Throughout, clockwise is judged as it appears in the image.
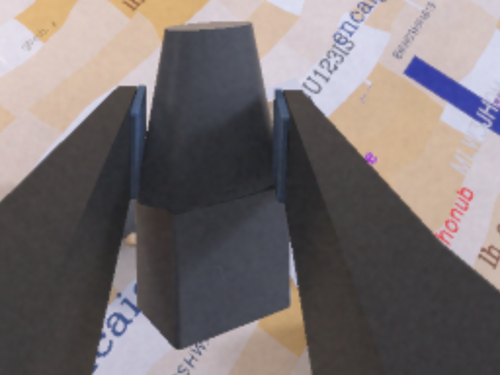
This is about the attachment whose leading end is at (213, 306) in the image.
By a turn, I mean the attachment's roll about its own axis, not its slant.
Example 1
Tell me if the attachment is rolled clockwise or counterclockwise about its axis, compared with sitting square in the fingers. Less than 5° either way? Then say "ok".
counterclockwise
